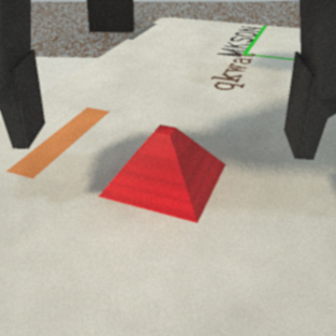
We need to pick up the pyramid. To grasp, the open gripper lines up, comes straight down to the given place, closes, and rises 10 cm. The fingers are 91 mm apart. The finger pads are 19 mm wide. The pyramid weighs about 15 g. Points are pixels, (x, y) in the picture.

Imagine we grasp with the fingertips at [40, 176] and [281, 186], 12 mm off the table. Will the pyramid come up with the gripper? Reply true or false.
false
